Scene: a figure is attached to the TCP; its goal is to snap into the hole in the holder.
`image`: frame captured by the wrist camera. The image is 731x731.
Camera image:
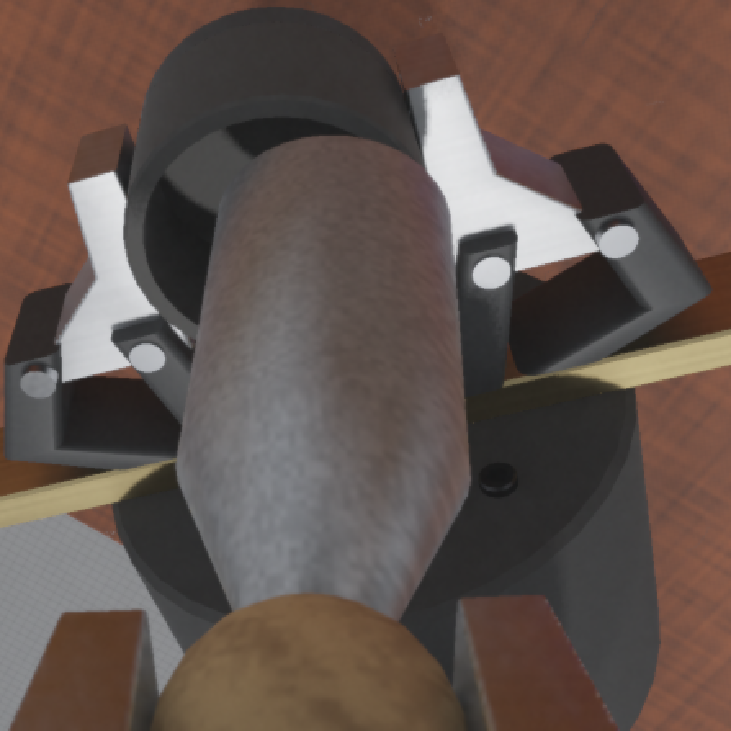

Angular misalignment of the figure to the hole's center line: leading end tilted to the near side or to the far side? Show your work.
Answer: If it were straight, the figure would be seen about 33° from end-on
It's seen about 41° from end-on
Its tail end leans 41 - 33 = 8° to the far side, so its leading end points to the near side
=> Near side
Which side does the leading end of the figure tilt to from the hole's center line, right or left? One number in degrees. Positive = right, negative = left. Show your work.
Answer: Leading end at [333, 229]
50 mm back along its center line: [311, 688]
If it were straight, that would be at [384, 636]
The difference has a component of 76.6 px left
At about 14.58 px/mm, that's 76.6 / 14.58 = 5.3 mm
Its tail end leans asin(5.3 / 50) = 6° that way, so its leading end points right
=> 6
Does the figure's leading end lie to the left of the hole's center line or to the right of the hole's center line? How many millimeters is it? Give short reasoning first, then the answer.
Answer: Leading end at [333, 229], hole at [279, 241]
Gap along the axis ≈ 3.1 mm
Pushed straight in, it lands at [331, 214]
Its miss has a component of 54.1 px right
Scale that way ≈ 9.3 px/mm
Offset = 54.1 / 9.3 = 5.8 mm
=> Right, 5.8 mm
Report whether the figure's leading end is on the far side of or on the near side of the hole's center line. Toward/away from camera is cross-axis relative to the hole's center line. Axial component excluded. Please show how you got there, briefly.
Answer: Leading end at [333, 229], hole at [279, 241]
Gap along the axis ≈ 3.1 mm
Pushed straight in, it lands at [331, 214]
Its miss has a component of 22.7 px to the near side
Scale that way ≈ 7.88 px/mm
Offset = 22.7 / 7.88 = 2.9 mm
=> Near side
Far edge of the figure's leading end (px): [339, 308]
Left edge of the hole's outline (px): [145, 253]
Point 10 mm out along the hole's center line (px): [282, 295]
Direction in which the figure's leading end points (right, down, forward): [0.07, -0.73, 0.68]
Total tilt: 10°
